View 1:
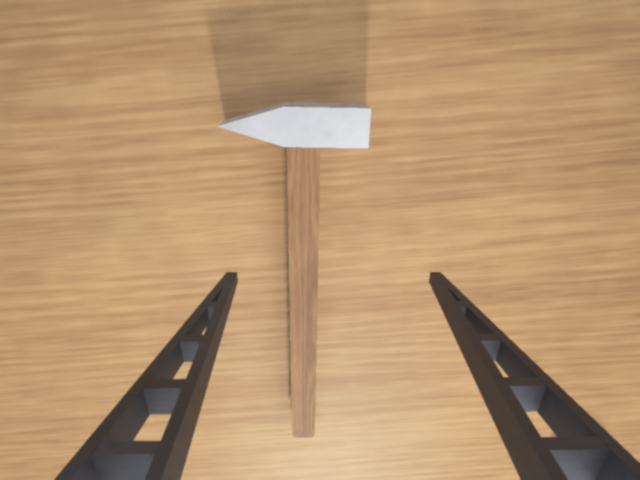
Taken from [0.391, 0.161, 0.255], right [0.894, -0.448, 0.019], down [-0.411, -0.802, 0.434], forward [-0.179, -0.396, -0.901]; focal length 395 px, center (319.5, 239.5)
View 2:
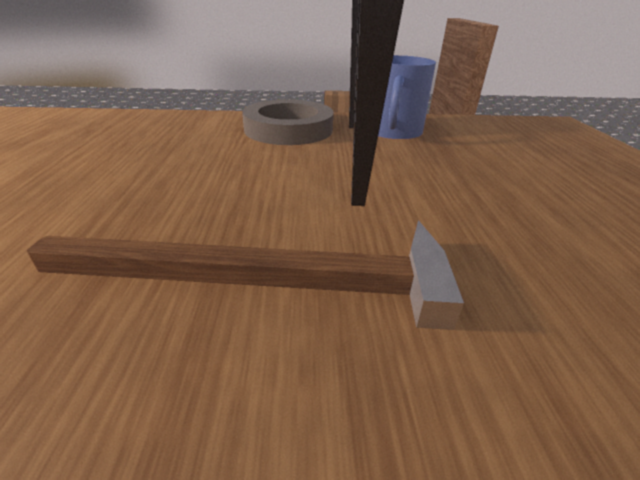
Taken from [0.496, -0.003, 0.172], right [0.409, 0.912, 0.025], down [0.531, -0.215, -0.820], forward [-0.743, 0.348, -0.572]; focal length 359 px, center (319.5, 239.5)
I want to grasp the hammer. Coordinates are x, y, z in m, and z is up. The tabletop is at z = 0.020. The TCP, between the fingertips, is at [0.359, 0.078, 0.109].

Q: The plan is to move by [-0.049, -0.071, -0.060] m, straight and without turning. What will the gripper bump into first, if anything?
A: Nothing
